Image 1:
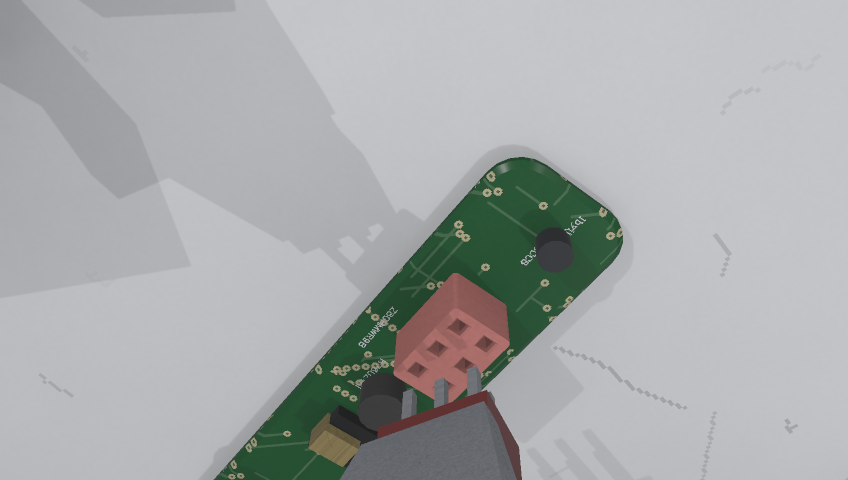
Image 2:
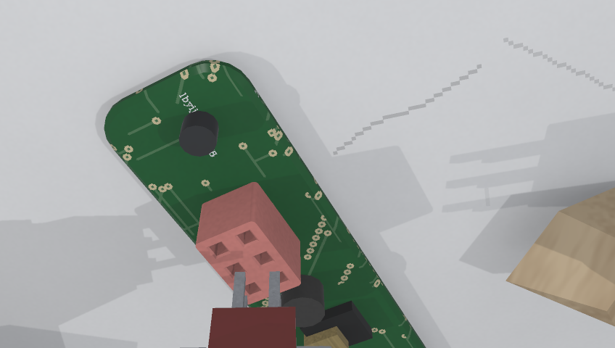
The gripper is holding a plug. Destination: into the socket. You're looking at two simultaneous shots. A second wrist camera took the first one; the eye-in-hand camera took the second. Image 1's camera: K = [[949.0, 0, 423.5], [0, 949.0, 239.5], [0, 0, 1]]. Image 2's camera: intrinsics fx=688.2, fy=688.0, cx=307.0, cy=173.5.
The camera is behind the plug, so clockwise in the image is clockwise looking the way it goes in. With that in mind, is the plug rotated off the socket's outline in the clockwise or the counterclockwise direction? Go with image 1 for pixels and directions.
It's rotated off in the clockwise direction.

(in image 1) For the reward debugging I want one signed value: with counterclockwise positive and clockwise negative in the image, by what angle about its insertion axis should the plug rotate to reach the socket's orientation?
27°

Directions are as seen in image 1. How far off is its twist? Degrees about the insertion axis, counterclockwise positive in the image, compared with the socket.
-27

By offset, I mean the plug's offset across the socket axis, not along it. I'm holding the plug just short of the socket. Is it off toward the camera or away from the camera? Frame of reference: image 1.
It's off away from the camera.

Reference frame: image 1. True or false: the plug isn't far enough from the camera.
False
